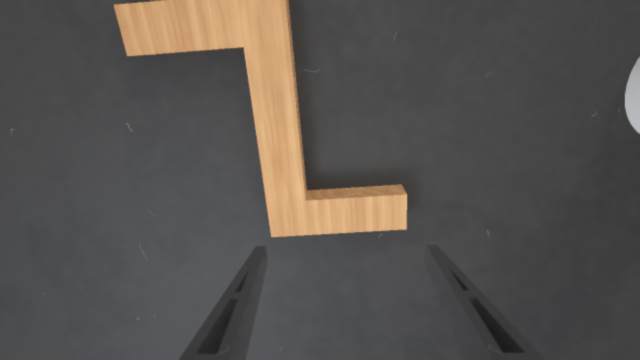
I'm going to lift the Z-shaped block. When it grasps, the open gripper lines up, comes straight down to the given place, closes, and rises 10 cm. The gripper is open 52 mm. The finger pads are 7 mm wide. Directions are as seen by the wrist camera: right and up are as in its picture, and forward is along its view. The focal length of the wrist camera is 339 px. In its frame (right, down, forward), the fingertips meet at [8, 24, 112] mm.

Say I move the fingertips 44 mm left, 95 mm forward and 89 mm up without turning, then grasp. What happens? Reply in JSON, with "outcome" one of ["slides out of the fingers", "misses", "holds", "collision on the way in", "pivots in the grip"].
{"outcome": "misses"}

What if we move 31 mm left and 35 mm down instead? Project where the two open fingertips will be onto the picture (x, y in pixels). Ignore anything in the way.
[172, 359] and [329, 359]

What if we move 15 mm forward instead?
[273, 245] and [412, 244]

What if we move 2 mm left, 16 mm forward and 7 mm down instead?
[267, 262] and [405, 261]

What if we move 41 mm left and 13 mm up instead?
[143, 215] and [300, 213]
